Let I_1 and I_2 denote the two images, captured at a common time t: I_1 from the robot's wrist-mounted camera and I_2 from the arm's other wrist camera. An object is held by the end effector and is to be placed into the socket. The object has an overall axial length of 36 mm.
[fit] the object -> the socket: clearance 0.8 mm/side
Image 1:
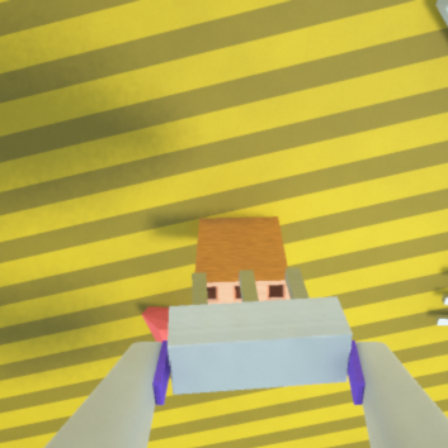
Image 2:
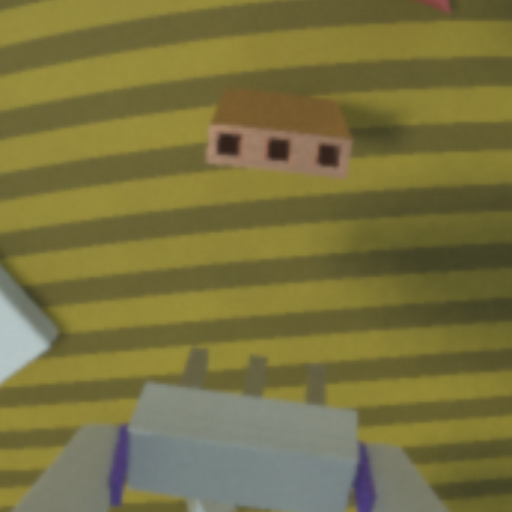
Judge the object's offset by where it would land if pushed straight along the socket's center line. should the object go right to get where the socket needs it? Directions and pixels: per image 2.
yes

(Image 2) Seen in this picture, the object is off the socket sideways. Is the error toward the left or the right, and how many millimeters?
Toward the left, 2 mm

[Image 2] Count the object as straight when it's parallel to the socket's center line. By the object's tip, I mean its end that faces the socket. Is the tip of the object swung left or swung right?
It's swung right.

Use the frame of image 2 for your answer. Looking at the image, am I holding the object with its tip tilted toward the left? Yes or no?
No

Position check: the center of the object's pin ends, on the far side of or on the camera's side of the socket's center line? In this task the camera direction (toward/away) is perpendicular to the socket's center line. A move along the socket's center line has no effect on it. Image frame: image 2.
far side

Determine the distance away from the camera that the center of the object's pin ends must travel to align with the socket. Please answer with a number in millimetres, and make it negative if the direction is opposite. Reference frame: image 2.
-33
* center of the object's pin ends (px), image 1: (246, 276)
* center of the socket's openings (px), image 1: (242, 293)
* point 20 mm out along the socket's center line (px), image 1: (244, 326)
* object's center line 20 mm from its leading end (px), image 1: (253, 321)
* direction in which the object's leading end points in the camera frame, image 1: [-0.11, -0.56, 0.82]
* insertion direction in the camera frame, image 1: [-0.05, -0.56, 0.83]
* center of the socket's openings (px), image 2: (278, 151)
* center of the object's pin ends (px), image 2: (258, 363)
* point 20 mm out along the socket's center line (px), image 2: (278, 174)
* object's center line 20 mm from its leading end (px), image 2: (248, 420)
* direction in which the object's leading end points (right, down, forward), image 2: [0.11, -0.55, 0.83]
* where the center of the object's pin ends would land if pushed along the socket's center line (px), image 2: (263, 275)
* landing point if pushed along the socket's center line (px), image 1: (241, 207)

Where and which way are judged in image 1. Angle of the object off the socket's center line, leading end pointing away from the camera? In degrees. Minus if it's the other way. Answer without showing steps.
-0.2

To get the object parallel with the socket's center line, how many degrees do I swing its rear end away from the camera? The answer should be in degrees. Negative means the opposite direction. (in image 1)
-0.2
